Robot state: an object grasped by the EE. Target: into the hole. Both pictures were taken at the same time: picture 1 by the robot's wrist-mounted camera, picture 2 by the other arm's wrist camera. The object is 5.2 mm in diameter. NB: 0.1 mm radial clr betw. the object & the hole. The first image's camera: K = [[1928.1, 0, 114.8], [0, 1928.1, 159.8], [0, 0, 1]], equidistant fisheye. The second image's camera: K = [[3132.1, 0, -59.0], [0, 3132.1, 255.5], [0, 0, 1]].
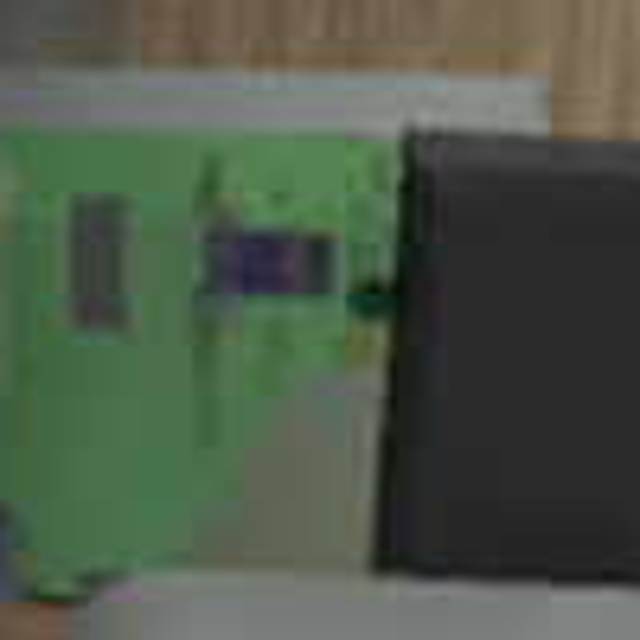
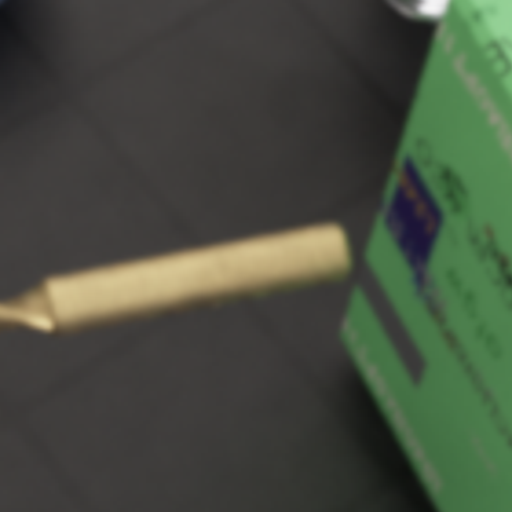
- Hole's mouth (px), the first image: [371, 300]
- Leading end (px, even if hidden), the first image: [362, 352]
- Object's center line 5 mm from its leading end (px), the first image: [364, 365]
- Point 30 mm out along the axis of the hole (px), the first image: [381, 435]
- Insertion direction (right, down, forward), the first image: [0.09, -0.34, 0.94]
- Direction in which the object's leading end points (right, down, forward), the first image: [0.09, -0.16, 0.98]
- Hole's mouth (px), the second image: [454, 194]
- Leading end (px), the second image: [343, 249]
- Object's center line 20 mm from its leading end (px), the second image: [123, 293]
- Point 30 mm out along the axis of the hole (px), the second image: [149, 311]
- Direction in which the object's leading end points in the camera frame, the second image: [0.97, -0.19, 0.14]
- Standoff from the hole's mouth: 11.3 mm
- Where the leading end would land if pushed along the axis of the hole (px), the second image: [455, 206]
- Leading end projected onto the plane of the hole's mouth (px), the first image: [360, 305]
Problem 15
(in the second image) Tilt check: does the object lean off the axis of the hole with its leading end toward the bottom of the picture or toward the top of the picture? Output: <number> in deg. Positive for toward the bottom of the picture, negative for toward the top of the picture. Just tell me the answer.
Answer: 10
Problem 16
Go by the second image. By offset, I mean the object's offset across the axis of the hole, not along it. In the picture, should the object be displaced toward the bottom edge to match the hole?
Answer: No
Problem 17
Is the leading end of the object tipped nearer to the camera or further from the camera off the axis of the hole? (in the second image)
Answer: Nearer
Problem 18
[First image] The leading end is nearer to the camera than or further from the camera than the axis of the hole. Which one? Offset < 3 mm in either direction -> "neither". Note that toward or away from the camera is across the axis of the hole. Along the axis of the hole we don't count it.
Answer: neither
